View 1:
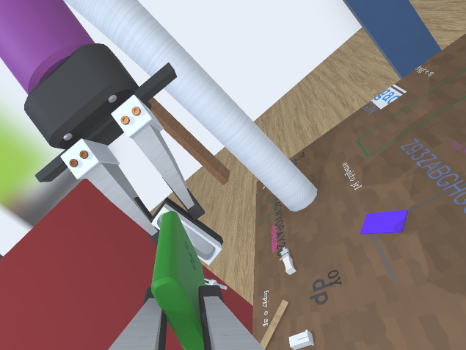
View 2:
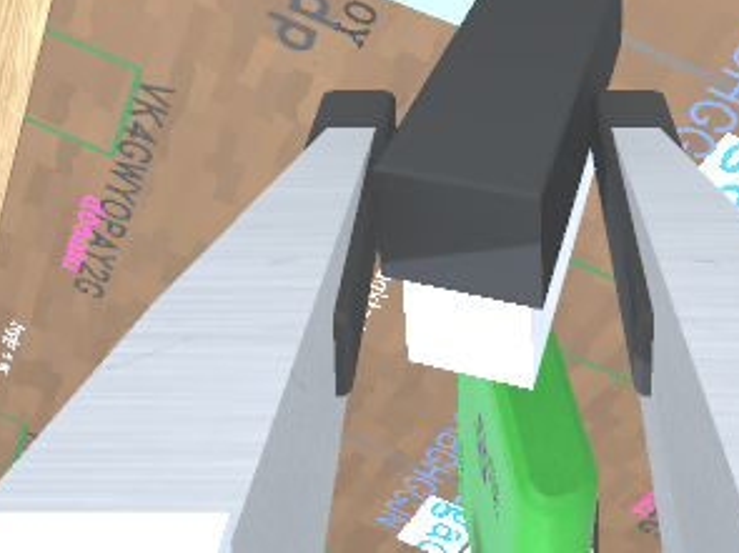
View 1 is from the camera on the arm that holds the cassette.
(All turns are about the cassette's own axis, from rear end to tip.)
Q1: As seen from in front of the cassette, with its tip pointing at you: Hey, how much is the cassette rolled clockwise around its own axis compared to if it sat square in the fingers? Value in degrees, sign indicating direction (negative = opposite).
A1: 23
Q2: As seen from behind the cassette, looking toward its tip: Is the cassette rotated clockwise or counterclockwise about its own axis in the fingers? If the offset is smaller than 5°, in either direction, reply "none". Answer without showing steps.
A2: Counterclockwise
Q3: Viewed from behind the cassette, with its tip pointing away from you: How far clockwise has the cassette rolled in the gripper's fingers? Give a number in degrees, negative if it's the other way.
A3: -23
